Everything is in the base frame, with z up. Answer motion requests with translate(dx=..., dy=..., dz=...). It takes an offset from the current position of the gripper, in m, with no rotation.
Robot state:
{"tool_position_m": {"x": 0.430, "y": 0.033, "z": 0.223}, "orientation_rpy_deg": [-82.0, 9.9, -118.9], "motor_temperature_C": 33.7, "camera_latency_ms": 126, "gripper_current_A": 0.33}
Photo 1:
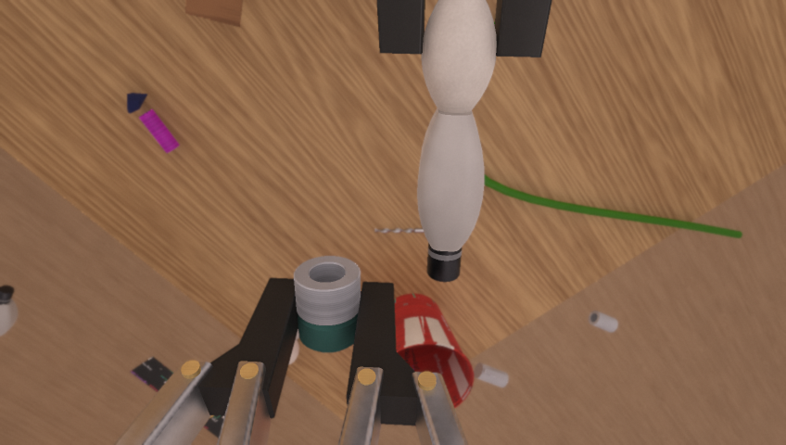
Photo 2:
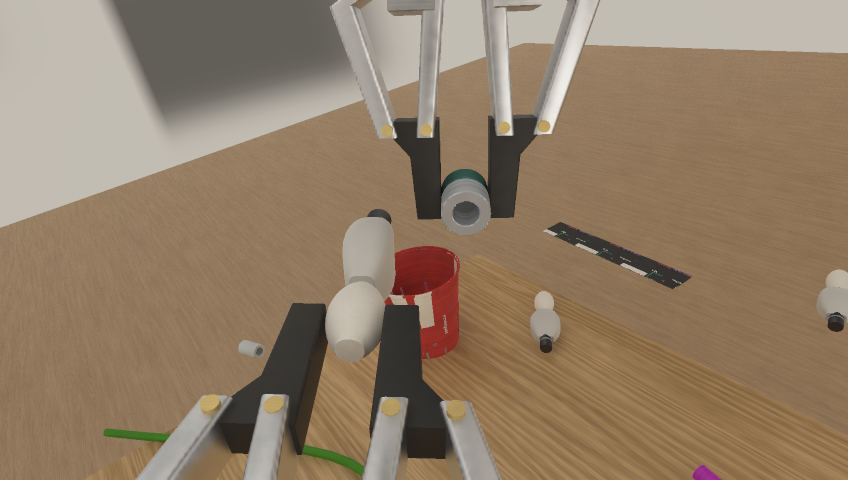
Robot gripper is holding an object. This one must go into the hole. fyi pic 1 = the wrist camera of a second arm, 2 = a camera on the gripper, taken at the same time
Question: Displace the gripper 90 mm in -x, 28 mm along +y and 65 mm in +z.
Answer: translate(dx=-0.090, dy=0.028, dz=0.065)
